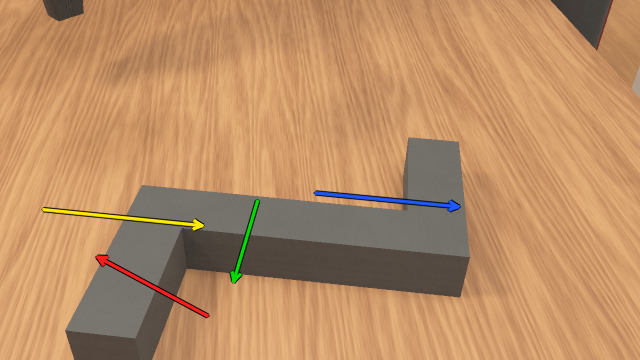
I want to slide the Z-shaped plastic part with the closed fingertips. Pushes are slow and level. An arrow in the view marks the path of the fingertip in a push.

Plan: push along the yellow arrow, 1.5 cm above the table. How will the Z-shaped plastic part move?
It slides along with almost no turn.
